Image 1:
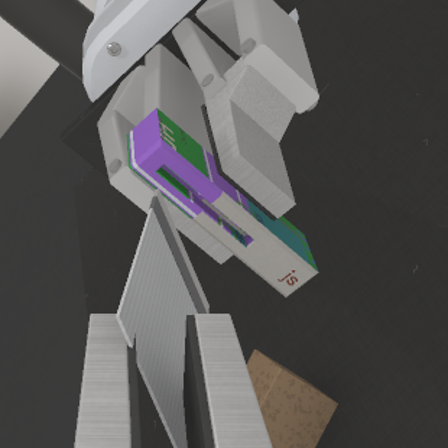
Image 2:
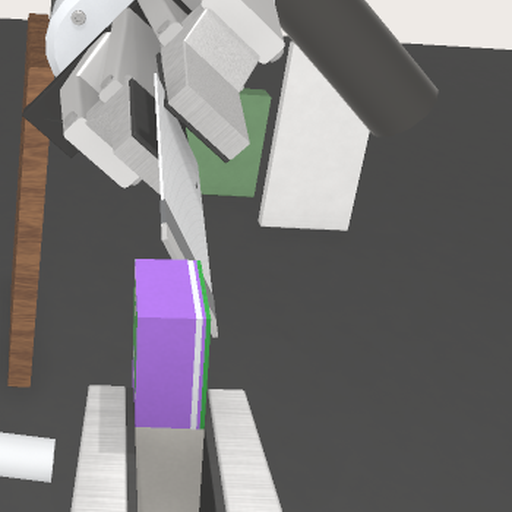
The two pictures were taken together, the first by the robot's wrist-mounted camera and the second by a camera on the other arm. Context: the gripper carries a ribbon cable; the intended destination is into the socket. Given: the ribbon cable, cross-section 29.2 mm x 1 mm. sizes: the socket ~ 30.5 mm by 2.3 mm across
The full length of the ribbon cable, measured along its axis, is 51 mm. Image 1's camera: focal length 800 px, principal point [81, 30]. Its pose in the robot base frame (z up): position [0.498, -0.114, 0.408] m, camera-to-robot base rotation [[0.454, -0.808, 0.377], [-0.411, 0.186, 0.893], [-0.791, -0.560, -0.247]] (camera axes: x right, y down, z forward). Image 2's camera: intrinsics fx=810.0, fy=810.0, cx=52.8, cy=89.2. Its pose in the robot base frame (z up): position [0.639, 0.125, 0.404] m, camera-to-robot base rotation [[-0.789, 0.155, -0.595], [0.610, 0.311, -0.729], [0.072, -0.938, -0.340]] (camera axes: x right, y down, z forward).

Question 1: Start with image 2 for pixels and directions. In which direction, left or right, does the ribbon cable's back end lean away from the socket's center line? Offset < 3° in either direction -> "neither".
neither
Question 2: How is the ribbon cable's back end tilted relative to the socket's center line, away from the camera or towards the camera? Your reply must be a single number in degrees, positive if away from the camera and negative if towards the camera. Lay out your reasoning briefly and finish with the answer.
Tip at [191, 290]
50 mm back along its center line: [176, 122]
If it were straight, that would be at [172, 167]
The difference has a component of 48.0 px towards the camera
At about 3.78 px/mm, that's 48.0 / 3.78 = 12.7 mm
Its back end leans asin(12.7 / 50) = 15° that way, so its tip points away from the camera
Answer: -15
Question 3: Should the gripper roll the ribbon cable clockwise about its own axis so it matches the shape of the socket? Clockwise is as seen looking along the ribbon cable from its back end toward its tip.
No
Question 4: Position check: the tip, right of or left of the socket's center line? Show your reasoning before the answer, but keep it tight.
Tip at [191, 290], socket at [163, 357]
Gap along the axis ≈ 13.7 mm
Pushed straight in, it lands at [198, 338]
Its miss has a component of 36.7 px right
Scale that way ≈ 5.89 px/mm
Offset = 36.7 / 5.89 = 6.2 mm
Answer: Right
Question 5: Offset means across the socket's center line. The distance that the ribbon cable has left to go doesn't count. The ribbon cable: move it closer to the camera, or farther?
Farther
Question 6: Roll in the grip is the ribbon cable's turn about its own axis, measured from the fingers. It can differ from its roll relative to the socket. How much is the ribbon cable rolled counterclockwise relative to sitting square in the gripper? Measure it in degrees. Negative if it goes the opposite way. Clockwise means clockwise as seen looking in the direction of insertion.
+23
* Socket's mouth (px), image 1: [206, 206]
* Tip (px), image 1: [182, 248]
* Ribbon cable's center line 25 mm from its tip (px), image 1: [170, 309]
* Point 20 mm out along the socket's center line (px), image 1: [218, 261]
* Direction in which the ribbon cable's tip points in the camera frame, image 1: [0.21, -0.21, 0.96]
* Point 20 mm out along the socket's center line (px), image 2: [157, 287]
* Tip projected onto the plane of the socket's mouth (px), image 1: [176, 211]
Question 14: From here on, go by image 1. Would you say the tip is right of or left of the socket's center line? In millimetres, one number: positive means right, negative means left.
-7.0
